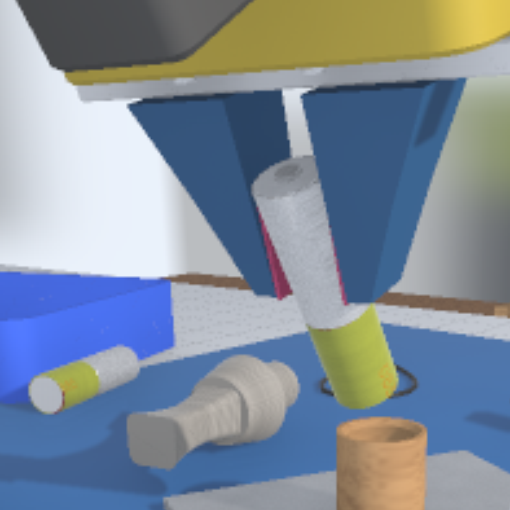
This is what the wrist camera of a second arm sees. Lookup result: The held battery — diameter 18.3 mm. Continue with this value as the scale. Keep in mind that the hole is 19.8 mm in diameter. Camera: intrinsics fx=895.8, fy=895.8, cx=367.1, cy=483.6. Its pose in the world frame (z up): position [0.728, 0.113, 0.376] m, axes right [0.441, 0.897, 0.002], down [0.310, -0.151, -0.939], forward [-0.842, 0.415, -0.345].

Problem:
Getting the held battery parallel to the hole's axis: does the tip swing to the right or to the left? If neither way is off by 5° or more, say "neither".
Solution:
Left
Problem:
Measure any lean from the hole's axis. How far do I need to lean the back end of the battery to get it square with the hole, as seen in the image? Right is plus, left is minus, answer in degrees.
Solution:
16°
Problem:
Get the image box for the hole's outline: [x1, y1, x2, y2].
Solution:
[346, 420, 415, 439]
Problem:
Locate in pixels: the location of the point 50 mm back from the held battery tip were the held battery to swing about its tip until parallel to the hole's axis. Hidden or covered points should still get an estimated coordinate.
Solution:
[366, 198]
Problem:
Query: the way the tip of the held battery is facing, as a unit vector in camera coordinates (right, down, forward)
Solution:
[0.27, 0.66, 0.70]
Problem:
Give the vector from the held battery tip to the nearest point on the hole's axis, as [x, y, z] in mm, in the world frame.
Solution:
[-0.9, 5.2, 0.0]
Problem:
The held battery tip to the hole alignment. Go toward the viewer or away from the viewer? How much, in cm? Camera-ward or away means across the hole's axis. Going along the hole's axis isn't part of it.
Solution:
Can't tell exactly from this view: somewhere between 0.40 cm toward and 0.80 cm away. A closer look or another angle would help.
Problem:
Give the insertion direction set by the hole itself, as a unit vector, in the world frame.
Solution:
[0.00, 0.00, -1.00]
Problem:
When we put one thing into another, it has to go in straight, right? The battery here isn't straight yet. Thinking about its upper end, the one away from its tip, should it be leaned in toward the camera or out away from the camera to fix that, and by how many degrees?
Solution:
Out away from the camera, 26 degrees.
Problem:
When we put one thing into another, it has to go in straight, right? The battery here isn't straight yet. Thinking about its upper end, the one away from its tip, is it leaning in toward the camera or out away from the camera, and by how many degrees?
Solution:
In toward the camera, 26 degrees.
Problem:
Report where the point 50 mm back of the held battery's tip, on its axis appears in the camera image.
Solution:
[309, 232]
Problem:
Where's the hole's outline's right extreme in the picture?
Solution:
[415, 429]
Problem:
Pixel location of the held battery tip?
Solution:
[366, 387]
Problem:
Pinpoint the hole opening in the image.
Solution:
[381, 429]
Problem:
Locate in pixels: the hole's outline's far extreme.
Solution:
[381, 419]
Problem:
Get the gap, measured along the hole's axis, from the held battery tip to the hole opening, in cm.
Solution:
1.32 cm
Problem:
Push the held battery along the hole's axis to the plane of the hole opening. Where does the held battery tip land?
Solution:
[366, 432]
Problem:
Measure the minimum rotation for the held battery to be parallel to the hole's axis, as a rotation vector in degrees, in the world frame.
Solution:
[-26, -16, 0]
